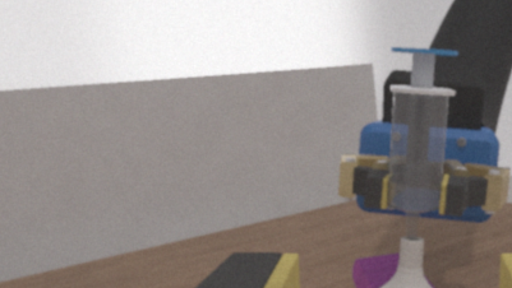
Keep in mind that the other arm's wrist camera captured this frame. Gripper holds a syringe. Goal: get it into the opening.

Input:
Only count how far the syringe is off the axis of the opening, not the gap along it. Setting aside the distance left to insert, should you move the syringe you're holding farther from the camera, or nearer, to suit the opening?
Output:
Nearer
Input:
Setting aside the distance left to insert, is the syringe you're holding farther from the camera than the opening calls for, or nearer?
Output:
Farther
